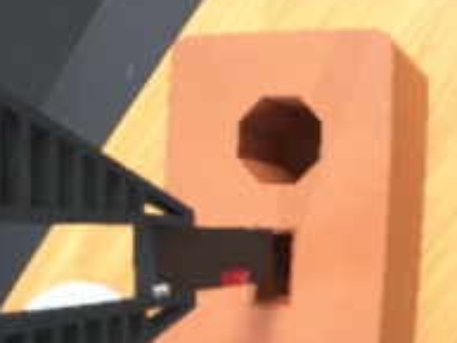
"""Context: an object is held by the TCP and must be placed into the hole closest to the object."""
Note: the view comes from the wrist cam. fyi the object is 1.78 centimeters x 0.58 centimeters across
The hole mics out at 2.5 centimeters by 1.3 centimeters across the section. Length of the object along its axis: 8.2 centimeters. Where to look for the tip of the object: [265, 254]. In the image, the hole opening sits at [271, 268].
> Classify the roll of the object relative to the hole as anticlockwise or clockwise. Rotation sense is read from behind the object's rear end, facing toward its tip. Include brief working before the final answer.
Across its tip, its midline runs from [264, 228] to [265, 280]
Matched to the hole, that would run from [266, 228] to [263, 280]
So it's rolled about 4° anticlockwise
So: Anticlockwise
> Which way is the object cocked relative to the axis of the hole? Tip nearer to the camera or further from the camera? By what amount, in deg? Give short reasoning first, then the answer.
If it were straight, the object would be seen about 22° from end-on
It's seen about 22° from end-on
Its rear end leans 22 - 22 = 0°
So: 0°
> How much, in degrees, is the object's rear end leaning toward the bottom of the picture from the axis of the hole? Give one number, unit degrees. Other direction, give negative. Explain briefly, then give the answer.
Tip at [265, 254]
50 mm back along its center line: [200, 258]
If it were straight, that would be at [200, 258]
The difference has a component of 0.0 px toward the bottom of the picture
At about 3.53 px/mm, that's 0.0 / 3.53 = 0.0 mm
Its rear end leans asin(0.0 / 50) = 0° that way
So: 0
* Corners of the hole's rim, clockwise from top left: [256, 231], [291, 233], [287, 305], [252, 302]
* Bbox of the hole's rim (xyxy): [252, 231, 291, 305]
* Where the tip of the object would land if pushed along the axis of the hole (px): [272, 254]
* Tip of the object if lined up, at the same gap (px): [264, 269]
